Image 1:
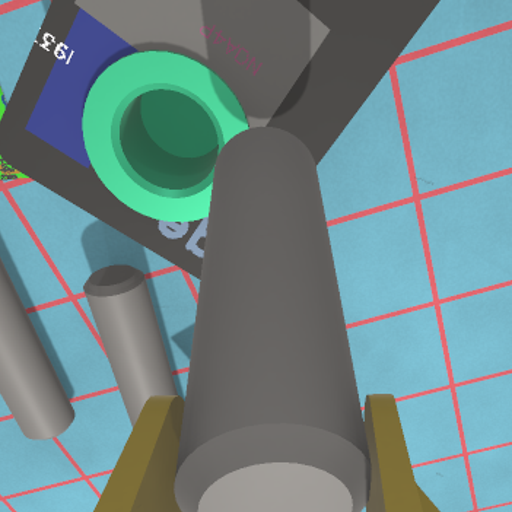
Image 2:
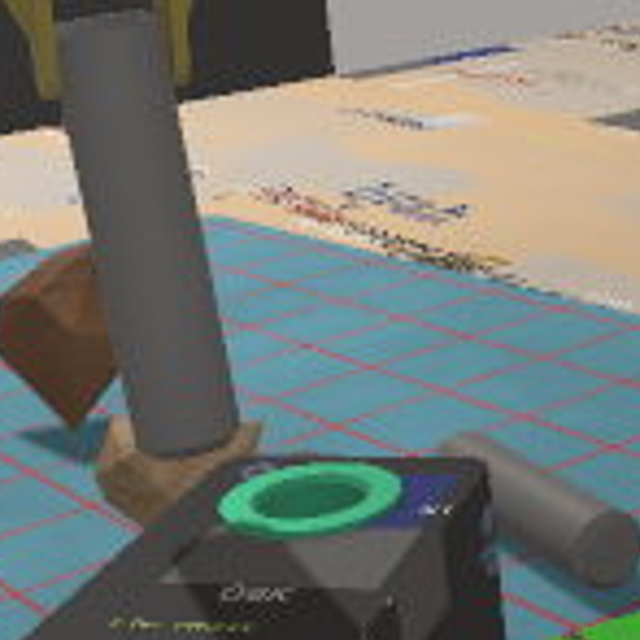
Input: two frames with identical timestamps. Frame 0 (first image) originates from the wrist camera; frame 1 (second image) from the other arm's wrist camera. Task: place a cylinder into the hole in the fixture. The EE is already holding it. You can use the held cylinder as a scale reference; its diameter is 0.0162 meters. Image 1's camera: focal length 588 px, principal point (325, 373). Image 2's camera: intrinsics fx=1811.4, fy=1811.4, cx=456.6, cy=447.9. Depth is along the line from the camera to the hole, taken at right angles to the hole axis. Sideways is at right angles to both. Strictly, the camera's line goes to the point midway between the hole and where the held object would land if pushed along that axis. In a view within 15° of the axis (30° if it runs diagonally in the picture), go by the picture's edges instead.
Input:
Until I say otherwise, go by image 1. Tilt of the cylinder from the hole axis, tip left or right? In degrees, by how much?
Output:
3° left

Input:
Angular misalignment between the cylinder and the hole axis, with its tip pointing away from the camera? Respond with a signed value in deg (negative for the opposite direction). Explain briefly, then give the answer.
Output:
If it were straight, the cylinder would be seen about 18° from end-on
It's seen about 23° from end-on
Its tail end leans 23 - 18 = 5° farther from the camera, so its tip points closer to the camera
=> -5
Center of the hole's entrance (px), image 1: (168, 143)
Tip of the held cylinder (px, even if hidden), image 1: (266, 173)
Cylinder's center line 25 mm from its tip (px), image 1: (268, 254)
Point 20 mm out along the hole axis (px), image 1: (147, 183)
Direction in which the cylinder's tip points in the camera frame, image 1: [-0.09, -0.67, 0.74]
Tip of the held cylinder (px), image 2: (191, 447)
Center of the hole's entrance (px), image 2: (310, 495)
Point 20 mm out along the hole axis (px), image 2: (293, 373)
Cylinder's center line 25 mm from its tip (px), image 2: (157, 286)
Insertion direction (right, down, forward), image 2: [0.10, 0.94, 0.34]
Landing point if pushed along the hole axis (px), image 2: (202, 516)
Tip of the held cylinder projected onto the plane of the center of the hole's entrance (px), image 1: (267, 152)

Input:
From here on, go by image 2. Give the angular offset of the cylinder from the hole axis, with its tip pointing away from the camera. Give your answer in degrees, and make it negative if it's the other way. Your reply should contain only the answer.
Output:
-5

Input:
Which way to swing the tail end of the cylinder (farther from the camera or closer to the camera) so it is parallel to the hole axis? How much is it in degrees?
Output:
5° closer

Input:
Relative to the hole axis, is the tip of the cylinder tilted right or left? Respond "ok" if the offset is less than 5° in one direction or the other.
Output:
ok

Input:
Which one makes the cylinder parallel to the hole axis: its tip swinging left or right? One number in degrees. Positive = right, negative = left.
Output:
-3
